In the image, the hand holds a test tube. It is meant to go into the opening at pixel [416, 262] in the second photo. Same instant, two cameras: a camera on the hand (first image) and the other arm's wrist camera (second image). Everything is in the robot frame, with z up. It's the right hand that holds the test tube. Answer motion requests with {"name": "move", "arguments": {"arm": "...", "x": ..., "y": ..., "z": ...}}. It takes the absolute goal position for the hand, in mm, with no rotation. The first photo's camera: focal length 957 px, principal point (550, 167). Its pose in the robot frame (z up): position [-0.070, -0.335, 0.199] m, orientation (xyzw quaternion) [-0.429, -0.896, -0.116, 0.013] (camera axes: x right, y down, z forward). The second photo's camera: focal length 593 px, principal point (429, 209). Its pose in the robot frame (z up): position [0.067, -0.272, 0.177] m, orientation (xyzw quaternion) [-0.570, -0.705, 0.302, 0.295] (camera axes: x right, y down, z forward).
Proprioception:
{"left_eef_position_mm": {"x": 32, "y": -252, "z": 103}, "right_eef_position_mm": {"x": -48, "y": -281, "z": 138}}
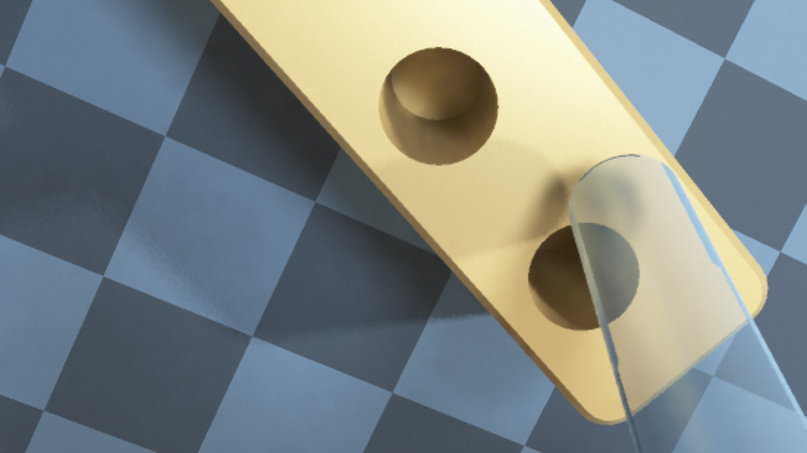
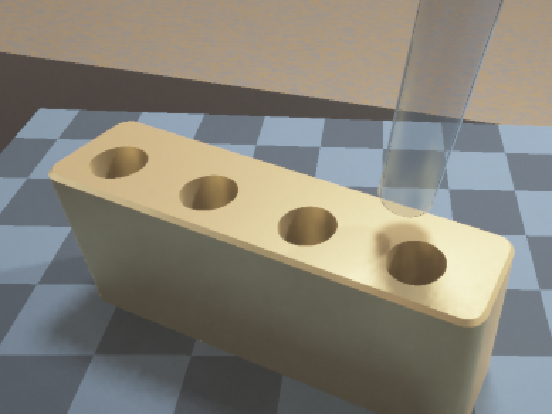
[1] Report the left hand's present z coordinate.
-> 103
